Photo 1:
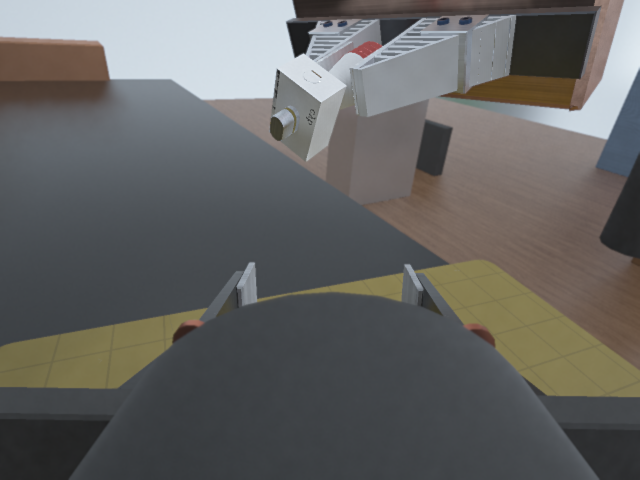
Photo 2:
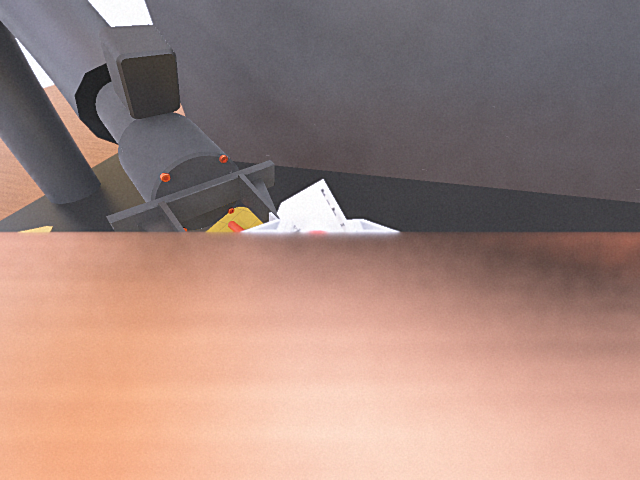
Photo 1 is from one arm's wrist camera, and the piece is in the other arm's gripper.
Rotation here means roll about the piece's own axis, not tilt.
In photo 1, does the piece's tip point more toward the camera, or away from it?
Toward

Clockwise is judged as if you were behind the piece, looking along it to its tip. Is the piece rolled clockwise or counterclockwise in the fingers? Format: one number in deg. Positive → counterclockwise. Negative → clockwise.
29.9

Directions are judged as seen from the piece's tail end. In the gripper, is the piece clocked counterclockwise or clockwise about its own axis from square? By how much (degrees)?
29.9 degrees counterclockwise

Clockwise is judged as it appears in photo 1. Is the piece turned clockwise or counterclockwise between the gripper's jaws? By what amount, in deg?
29.9 degrees clockwise

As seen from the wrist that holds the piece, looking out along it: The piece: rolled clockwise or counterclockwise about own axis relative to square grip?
Counterclockwise
